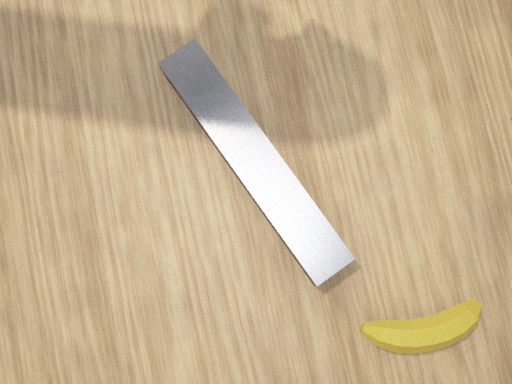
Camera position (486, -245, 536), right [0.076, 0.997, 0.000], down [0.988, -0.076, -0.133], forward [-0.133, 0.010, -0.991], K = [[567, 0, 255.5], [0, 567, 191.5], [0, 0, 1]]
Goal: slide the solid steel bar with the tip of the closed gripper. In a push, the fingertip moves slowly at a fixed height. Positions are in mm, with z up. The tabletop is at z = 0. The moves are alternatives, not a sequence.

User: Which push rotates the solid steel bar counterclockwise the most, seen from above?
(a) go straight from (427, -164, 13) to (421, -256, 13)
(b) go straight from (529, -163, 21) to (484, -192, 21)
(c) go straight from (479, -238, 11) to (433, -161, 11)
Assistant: (c)

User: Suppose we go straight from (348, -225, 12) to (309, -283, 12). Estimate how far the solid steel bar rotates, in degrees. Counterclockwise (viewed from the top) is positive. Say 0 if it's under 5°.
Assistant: 9

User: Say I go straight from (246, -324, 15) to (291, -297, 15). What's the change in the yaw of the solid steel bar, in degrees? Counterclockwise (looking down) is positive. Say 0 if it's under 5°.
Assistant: 0

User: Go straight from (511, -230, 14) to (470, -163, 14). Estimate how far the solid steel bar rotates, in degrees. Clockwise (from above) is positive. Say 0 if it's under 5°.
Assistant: -17

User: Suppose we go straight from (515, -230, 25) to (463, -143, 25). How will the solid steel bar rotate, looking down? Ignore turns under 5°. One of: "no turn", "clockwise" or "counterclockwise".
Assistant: counterclockwise

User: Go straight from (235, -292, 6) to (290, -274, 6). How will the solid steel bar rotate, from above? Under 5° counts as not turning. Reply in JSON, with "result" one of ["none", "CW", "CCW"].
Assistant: {"result": "none"}
